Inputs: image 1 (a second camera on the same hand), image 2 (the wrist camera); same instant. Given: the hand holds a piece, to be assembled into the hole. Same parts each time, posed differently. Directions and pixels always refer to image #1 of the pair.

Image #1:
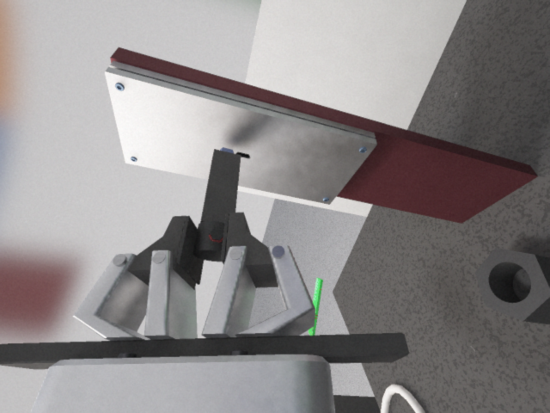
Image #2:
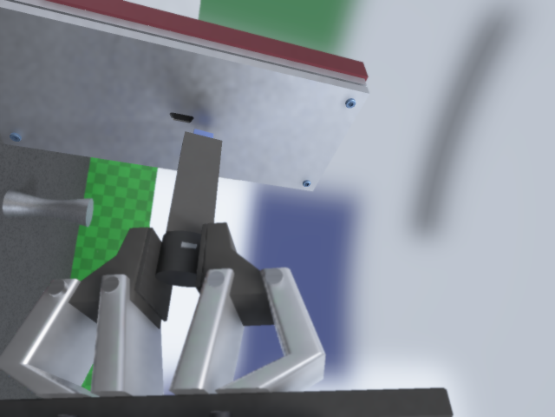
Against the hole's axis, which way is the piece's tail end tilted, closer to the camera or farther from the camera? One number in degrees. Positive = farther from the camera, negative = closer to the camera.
-1
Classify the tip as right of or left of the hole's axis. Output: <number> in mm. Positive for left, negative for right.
9.1
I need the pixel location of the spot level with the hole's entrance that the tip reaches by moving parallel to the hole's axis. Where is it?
[228, 147]

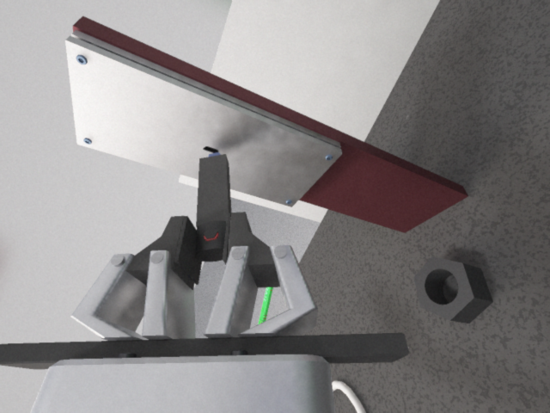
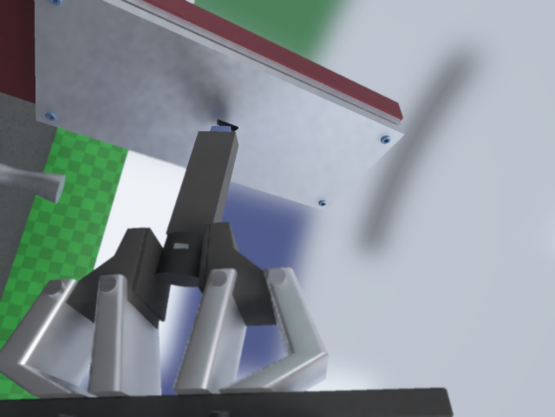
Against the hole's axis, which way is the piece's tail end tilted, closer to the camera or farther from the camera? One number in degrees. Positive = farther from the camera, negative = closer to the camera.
-6
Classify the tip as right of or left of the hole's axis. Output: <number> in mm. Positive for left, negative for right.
-2.1
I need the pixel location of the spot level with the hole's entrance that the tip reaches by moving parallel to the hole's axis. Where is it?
[215, 151]

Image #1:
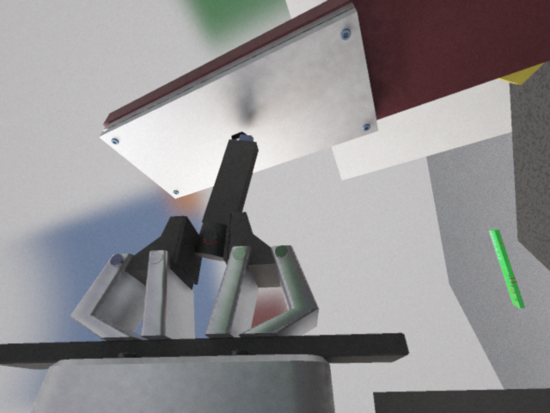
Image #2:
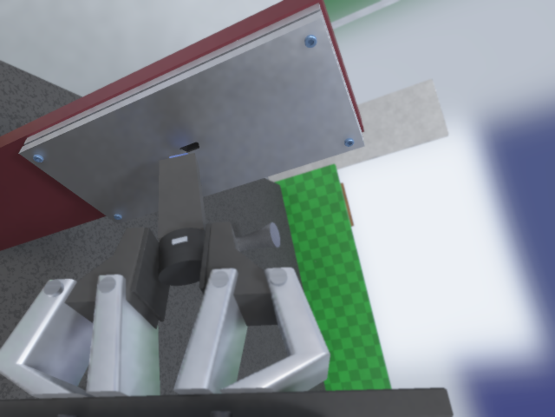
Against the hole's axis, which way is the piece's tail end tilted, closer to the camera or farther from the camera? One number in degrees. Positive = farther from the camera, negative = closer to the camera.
14
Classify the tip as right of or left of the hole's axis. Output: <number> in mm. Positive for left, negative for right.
-4.4
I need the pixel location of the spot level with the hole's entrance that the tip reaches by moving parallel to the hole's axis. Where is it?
[246, 132]

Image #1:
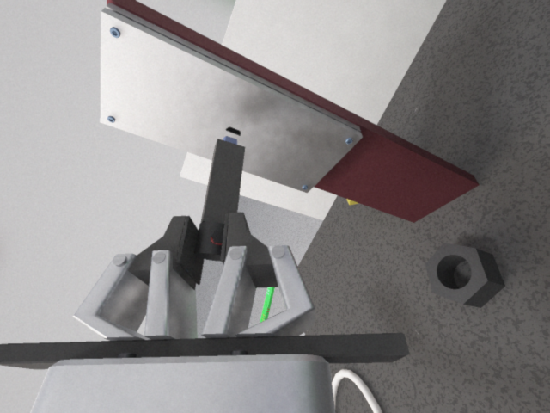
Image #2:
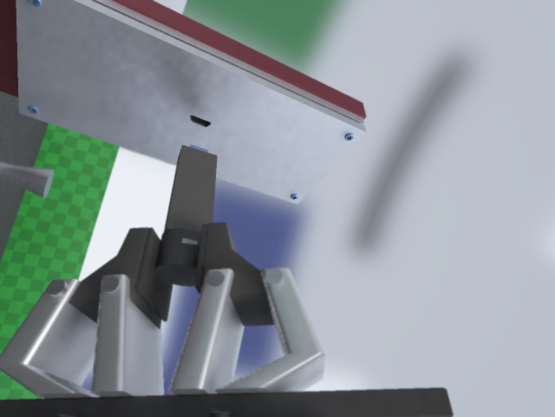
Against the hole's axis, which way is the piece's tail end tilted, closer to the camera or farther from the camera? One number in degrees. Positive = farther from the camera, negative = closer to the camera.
10
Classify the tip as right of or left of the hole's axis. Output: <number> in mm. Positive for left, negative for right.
1.1
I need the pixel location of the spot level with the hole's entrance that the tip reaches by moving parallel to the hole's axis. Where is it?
[233, 124]

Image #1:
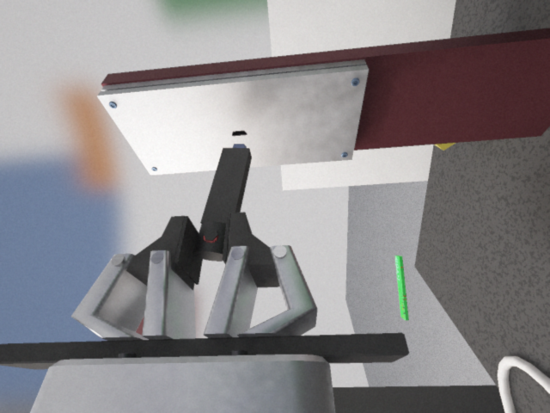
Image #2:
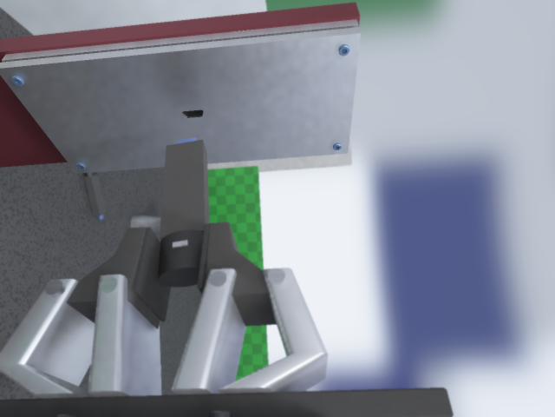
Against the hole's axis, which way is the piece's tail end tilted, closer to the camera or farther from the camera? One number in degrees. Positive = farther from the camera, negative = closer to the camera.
6
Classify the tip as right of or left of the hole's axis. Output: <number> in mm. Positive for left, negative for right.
-0.9
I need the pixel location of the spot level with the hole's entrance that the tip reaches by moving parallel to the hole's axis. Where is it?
[241, 129]
